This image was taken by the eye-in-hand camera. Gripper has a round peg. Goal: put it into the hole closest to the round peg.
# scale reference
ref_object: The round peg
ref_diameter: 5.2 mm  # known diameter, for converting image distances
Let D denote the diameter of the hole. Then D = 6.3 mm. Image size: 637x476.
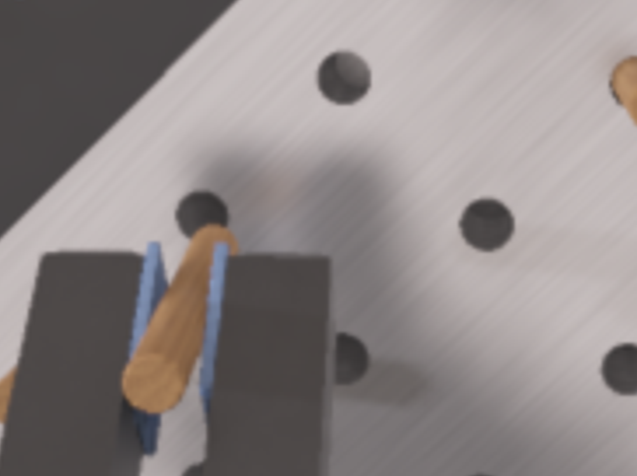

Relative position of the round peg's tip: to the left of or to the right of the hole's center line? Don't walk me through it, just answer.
right
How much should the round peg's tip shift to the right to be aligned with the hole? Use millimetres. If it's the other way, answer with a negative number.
-4
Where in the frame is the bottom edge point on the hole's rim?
[202, 243]
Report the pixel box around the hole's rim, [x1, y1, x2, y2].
[175, 190, 228, 243]
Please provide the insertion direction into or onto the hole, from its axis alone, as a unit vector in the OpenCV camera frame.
[0.09, -0.14, 0.99]
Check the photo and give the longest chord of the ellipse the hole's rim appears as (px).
54 px
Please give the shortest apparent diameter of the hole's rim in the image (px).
52 px
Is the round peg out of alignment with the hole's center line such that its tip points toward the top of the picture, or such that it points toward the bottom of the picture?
up
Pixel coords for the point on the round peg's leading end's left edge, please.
[191, 247]
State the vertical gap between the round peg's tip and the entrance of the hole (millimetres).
13 mm
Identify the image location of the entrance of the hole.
[202, 216]
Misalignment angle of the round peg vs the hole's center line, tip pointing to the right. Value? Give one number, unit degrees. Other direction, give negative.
-4
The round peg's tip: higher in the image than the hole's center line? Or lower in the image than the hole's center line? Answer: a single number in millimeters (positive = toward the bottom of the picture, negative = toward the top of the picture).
1
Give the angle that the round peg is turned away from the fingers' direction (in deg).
36°
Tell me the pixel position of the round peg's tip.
[215, 248]
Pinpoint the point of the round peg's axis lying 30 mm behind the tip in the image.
[169, 349]
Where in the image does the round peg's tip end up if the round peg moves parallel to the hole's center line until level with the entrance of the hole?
[237, 223]
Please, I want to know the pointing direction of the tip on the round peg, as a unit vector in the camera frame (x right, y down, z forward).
[0.03, -0.22, 0.98]
